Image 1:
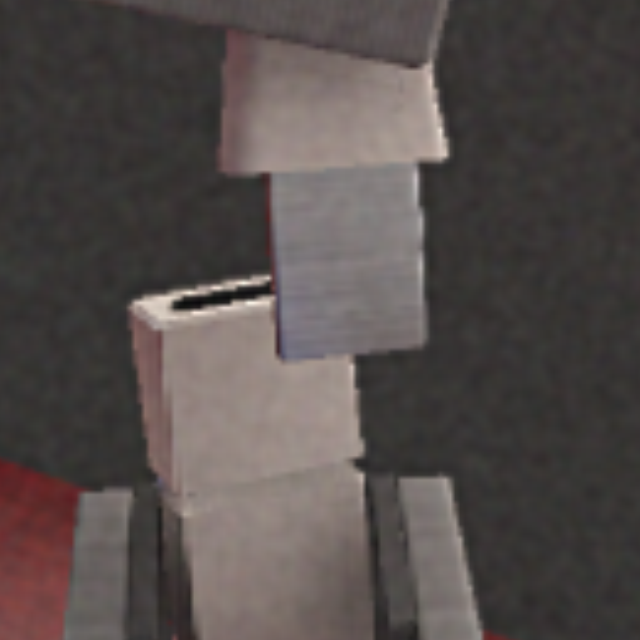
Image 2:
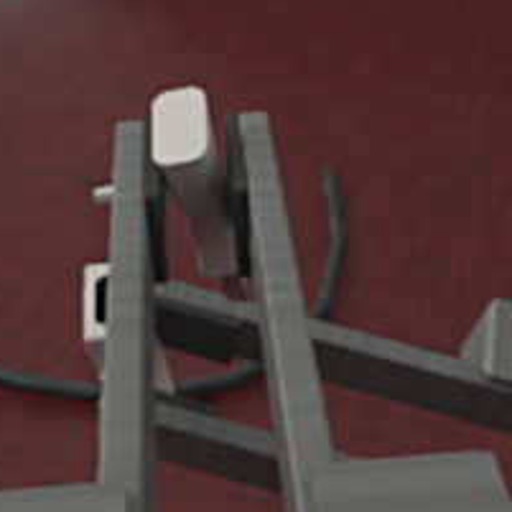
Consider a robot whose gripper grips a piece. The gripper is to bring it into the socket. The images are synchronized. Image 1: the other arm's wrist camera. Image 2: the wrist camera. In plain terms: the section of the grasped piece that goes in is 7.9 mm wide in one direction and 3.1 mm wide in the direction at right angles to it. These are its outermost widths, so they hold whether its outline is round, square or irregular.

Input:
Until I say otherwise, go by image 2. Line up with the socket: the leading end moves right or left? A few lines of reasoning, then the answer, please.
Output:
Leading end at (236, 280), socket at (108, 299)
Gap along the axis ≈ 0.5 mm
Pushed straight in, it lands at (236, 282)
Its miss has a component of 127.9 px right
Scale that way ≈ 7.48 px/mm
Offset = 127.9 / 7.48 = 17.1 mm
Answer: left
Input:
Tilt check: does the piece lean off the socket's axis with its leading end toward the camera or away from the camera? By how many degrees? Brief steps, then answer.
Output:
If it were straight, the piece would be seen about 31° from end-on
It's seen about 36° from end-on
Its back end leans 36 - 31 = 5° away from the camera, so its leading end points toward the camera
Answer: toward, 5 degrees
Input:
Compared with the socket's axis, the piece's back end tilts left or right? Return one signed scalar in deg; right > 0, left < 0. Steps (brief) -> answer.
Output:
Leading end at (236, 280)
30 mm back along its center line: (181, 130)
If it were straight, that would be at (212, 141)
The difference has a component of 26.2 px left
At about 9.01 px/mm, that's 26.2 / 9.01 = 2.9 mm
Its back end leans asin(2.9 / 30) = 6° that way, so its leading end points right
Answer: -6
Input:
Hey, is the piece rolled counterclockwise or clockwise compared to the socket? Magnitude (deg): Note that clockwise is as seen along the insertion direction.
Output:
clockwise, 1 degree
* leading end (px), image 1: (345, 351)
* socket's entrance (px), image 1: (235, 294)
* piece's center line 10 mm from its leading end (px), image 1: (332, 150)
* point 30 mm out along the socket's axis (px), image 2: (57, 165)
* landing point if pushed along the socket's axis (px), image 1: (346, 361)
